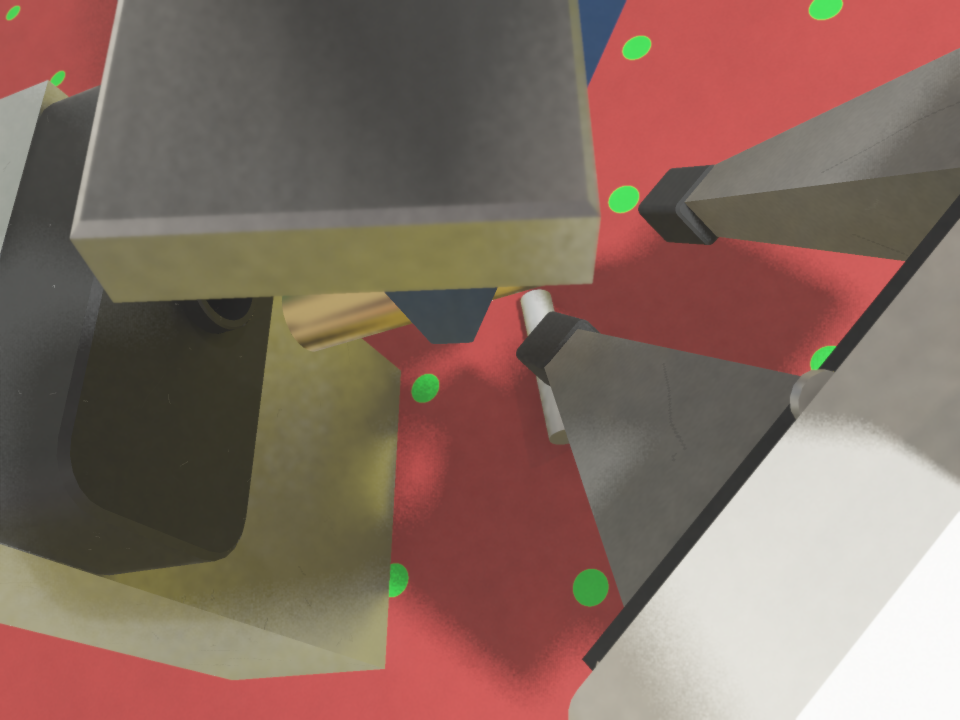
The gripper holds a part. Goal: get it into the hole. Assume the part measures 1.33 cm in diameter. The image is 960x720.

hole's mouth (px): (225, 277)
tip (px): (305, 313)
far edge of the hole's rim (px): (250, 271)
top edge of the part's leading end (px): (293, 275)
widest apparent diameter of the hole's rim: 89 px
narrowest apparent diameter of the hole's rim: 52 px
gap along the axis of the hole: 17 mm
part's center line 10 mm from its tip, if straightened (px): (355, 301)
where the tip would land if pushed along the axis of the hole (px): (227, 332)

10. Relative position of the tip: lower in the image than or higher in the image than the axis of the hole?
lower

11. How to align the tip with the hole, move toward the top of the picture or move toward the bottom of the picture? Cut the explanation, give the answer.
up

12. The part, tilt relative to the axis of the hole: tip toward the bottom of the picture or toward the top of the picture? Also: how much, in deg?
down, 3°

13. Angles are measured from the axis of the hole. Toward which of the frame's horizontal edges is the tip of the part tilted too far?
Toward the bottom edge

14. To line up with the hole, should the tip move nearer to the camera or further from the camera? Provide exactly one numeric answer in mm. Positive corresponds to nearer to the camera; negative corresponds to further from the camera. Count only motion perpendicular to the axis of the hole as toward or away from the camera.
-4
